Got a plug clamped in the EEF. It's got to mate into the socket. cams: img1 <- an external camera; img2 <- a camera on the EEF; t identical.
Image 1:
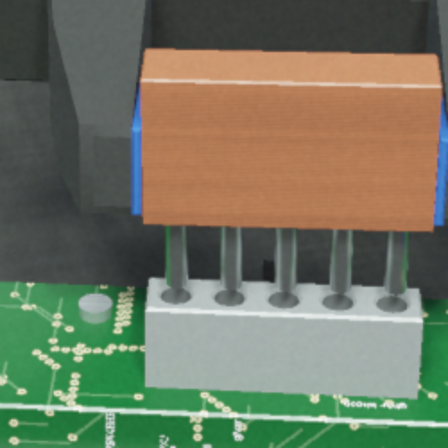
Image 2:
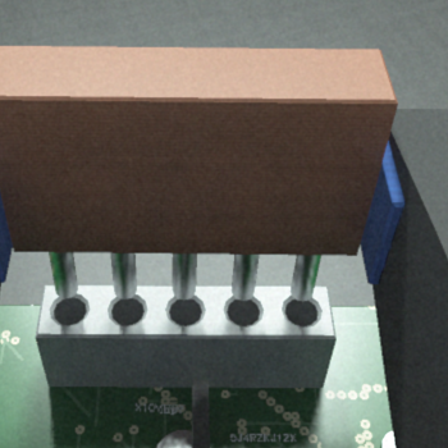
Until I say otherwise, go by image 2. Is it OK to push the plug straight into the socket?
No. Swing the plug's top 2 deg nearer to the camera, pivoting on its bottom. Move the plug 0.1 cm nearer to the camera. Then guide it straight in.
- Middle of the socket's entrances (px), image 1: (283, 297)
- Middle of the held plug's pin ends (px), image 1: (285, 285)
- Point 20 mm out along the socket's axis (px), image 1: (287, 181)
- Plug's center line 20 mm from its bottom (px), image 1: (288, 170)
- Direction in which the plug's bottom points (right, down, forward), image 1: [0.01, 0.90, 0.44]
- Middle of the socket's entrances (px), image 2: (185, 309)
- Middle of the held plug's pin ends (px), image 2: (184, 290)
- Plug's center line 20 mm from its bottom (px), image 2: (186, 187)
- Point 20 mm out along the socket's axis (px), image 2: (185, 216)
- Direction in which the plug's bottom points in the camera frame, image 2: [0.00, 0.72, 0.69]
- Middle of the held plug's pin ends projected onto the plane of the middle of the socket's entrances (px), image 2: (184, 302)
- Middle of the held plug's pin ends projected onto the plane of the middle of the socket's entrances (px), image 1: (285, 302)
